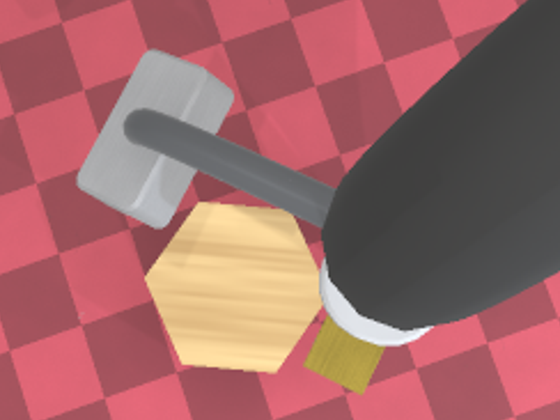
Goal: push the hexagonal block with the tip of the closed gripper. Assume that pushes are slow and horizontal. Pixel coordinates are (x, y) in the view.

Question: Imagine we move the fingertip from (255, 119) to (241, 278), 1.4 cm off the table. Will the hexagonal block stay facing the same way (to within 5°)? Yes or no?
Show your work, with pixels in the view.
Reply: In the view, it goes mostly down.
The center of mass is at (239, 287).
The push's line passes through the center of mass.
Pushing down, through the center of mass, slides it with almost no turn.
Answer: Yes
